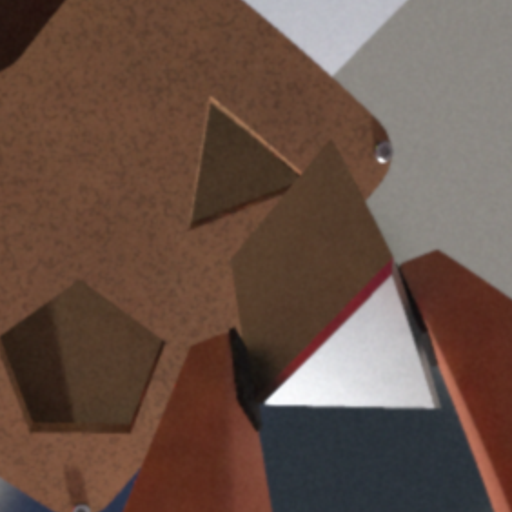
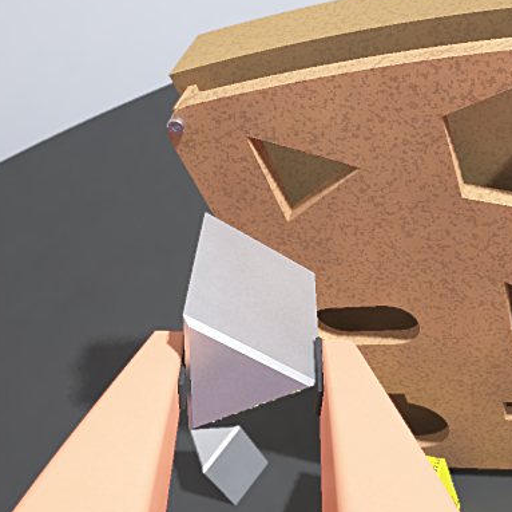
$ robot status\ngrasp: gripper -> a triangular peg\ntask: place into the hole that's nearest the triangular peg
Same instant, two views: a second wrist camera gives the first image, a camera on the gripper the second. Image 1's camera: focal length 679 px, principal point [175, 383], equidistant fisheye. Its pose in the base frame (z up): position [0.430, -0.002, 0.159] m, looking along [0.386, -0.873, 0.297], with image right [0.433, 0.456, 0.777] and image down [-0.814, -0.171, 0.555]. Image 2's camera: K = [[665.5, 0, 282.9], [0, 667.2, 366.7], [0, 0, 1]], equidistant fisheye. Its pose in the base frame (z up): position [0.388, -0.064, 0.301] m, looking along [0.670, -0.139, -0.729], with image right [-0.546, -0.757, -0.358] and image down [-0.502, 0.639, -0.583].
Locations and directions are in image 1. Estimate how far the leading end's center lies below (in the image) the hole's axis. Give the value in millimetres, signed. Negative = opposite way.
+6
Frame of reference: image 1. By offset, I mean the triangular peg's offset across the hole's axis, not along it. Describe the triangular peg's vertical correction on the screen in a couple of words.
Move it up
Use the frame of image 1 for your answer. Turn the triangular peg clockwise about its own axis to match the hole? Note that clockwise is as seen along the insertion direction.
no
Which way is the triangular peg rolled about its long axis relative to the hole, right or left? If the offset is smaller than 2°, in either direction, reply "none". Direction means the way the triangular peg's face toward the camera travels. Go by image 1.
right
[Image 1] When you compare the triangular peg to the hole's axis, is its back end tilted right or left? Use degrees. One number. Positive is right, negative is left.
-4
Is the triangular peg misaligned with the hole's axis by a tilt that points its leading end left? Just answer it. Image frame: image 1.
no
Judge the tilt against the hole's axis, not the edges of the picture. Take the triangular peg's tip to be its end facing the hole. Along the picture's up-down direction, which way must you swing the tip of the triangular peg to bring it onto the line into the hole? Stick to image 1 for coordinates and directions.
Downward
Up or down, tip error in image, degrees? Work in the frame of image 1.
Up 21°
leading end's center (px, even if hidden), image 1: [314, 221]
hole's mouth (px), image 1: [237, 169]
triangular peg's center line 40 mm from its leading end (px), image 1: [361, 356]
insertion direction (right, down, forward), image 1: [-0.09, -0.37, 0.92]
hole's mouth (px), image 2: [297, 176]
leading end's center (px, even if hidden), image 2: [242, 267]
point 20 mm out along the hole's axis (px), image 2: [281, 221]
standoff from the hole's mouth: 47 mm
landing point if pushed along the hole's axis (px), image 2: [288, 152]
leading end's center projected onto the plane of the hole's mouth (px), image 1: [263, 194]
